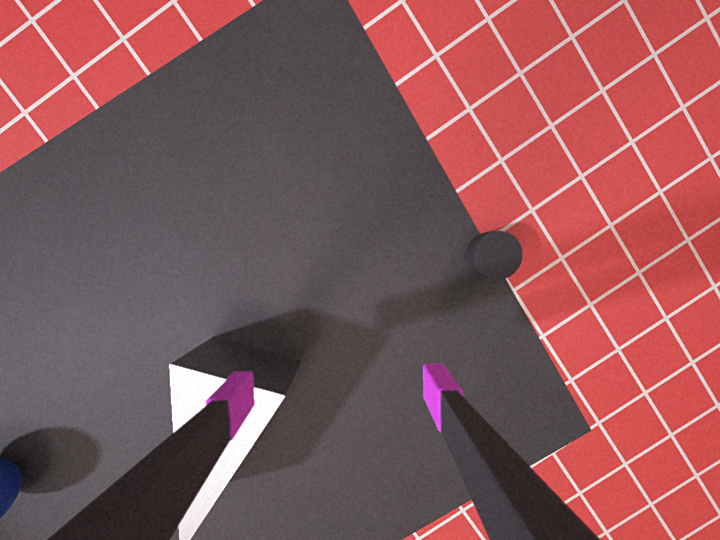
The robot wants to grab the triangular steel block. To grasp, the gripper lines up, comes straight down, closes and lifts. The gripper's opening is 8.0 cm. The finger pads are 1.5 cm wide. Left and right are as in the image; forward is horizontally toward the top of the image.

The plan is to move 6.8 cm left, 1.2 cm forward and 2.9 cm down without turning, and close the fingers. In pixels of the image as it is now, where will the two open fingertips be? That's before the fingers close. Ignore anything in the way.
(152, 342) and (293, 336)

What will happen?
It slips out of the fingers as they lift.
